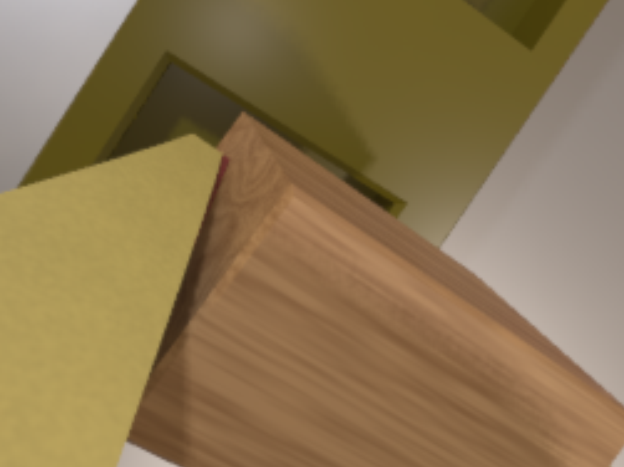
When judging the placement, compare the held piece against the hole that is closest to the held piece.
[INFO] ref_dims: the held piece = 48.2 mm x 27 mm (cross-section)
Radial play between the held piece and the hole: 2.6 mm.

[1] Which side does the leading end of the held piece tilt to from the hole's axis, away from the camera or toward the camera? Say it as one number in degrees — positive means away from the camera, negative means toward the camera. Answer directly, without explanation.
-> -1
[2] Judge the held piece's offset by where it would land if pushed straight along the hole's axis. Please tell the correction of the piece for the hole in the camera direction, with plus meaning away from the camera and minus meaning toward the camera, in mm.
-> -3.9 mm
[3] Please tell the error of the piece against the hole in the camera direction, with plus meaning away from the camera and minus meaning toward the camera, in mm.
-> +3.9 mm
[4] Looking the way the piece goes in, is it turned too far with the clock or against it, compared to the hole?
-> With it
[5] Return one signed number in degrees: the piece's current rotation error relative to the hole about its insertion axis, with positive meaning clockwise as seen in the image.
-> 3
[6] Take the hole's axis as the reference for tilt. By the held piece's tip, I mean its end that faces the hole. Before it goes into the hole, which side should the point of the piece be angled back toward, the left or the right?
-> It should be angled back toward the right.
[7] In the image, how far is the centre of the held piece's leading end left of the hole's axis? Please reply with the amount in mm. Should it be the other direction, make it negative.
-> -10.1
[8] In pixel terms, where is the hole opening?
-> (244, 205)
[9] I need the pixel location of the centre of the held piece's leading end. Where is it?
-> (316, 264)
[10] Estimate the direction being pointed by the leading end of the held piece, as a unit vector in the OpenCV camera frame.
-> [-0.26, -0.19, 0.95]
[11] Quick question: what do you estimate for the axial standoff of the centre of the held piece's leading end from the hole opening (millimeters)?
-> 30.0
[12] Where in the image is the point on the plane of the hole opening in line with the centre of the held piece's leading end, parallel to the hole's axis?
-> (298, 212)
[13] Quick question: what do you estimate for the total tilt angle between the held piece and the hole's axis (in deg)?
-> 4
